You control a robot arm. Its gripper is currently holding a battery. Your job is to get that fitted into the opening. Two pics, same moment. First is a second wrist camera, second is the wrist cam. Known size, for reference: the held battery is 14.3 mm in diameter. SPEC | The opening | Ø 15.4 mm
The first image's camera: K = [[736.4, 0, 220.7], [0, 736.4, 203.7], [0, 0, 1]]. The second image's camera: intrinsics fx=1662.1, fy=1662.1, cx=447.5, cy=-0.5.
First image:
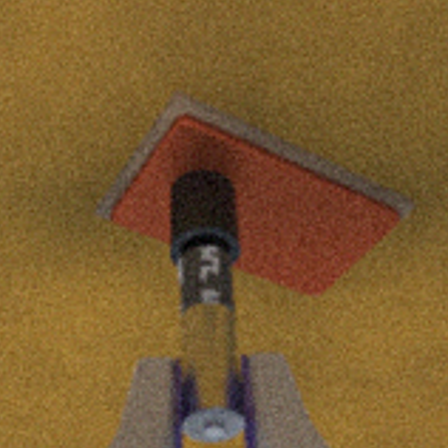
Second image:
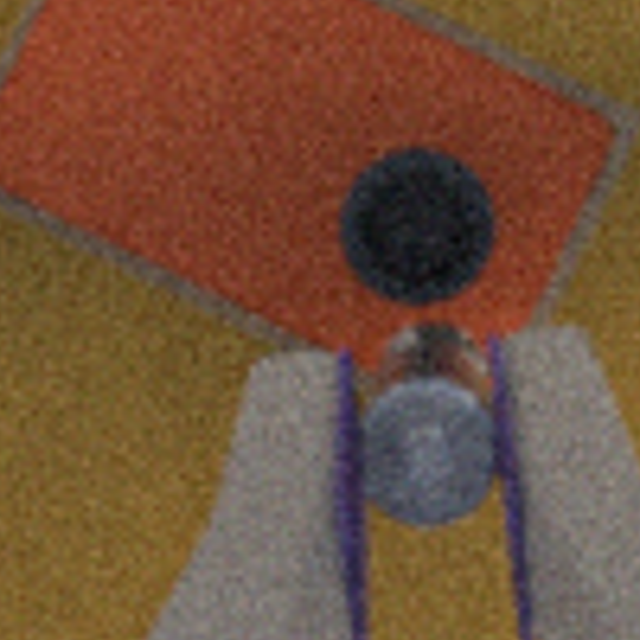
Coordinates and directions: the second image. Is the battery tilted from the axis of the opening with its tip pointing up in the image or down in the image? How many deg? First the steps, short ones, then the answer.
Tip at [433, 377]
50 mm back along its center line: [427, 454]
If it were straight, that would be at [429, 434]
The difference has a component of 19.3 px down in the image
At about 10.42 px/mm, that's 19.3 / 10.42 = 1.9 mm
Its rear end leans asin(1.9 / 50) = 2° that way, so its tip points up in the image
Final answer: up, 2°
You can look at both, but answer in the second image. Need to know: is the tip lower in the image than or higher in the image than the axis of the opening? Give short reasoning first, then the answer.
Tip at [433, 377], opening at [417, 226]
Gap along the axis ≈ 21.0 mm
Pushed straight in, it lands at [434, 361]
Its miss has a component of 134.4 px down in the image
Scale that way ≈ 7.17 px/mm
Offset = 134.4 / 7.17 = 18.7 mm
Final answer: lower
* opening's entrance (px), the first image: [205, 252]
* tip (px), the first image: [205, 263]
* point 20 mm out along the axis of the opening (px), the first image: [207, 303]
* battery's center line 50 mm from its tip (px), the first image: [213, 426]
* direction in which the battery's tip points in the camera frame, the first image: [-0.06, -0.67, 0.74]
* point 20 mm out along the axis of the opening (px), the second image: [415, 230]
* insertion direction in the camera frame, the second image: [0.00, 0.11, 0.99]
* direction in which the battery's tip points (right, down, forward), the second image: [0.00, 0.08, 1.00]
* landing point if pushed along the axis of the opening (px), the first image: [202, 209]
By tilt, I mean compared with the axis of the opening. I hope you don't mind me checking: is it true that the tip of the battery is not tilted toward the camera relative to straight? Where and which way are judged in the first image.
Yes
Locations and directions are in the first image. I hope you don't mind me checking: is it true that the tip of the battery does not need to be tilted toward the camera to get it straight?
No
